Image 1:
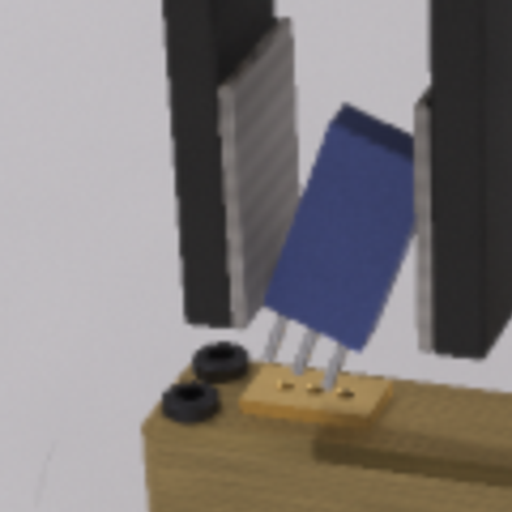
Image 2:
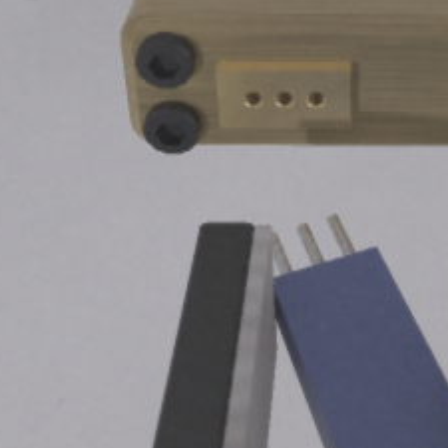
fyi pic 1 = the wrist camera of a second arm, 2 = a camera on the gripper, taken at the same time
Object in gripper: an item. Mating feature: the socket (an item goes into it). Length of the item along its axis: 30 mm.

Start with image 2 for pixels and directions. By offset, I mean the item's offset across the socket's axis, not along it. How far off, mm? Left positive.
-3.4 mm
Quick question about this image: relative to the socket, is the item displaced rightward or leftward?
It's displaced rightward.
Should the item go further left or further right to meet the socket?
left
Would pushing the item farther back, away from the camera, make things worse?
Yes
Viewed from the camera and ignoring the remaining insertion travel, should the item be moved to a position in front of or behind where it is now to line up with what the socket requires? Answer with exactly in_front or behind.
in_front
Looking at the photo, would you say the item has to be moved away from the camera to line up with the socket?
No
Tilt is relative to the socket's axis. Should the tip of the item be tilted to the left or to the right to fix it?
The tip should be tilted to the right.
